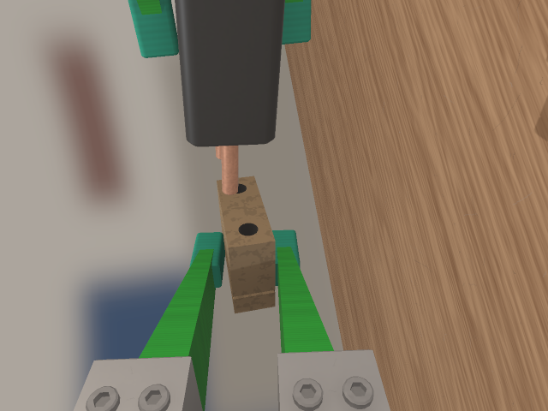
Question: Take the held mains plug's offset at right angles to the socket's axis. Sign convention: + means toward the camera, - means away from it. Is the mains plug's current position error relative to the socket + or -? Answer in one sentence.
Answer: The error is -.

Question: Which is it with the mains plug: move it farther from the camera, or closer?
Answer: Move it closer to the camera, 12.0 mm.

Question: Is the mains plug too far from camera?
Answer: Yes

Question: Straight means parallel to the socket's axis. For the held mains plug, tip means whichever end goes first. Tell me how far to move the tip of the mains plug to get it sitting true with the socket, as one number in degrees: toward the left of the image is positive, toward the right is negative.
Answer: -4°

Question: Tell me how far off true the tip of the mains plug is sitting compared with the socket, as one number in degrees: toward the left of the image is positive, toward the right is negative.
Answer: 4°

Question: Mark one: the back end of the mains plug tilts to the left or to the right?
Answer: right

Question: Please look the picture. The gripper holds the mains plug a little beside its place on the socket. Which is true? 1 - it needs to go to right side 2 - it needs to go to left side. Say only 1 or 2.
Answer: 1

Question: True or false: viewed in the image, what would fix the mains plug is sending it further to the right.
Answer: True

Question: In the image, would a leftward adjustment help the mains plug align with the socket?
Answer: No
